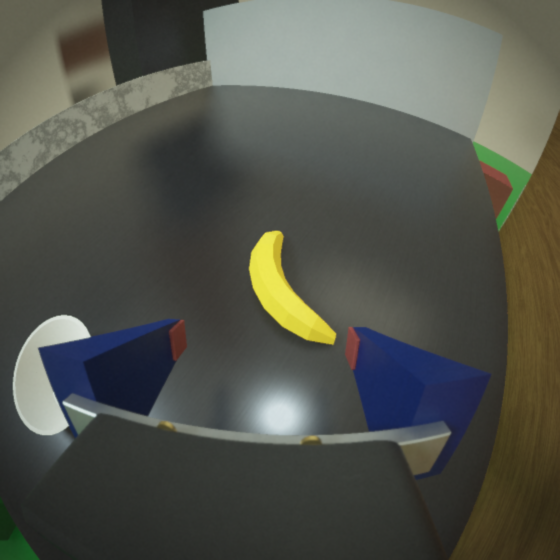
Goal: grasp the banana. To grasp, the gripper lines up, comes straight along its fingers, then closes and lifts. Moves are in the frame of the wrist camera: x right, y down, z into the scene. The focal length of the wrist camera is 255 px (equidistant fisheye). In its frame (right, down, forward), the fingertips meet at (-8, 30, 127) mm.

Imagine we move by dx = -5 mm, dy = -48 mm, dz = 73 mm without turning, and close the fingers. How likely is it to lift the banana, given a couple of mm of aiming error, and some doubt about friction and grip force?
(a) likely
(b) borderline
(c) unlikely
c

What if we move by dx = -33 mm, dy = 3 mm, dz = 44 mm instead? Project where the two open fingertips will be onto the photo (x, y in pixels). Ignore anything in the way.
(166, 322) and (282, 330)

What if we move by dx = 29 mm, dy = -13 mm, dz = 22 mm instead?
(243, 307) and (382, 310)

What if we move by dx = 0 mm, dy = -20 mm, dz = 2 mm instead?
(186, 296) and (346, 302)

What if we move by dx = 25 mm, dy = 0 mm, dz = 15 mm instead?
(235, 330) and (380, 333)
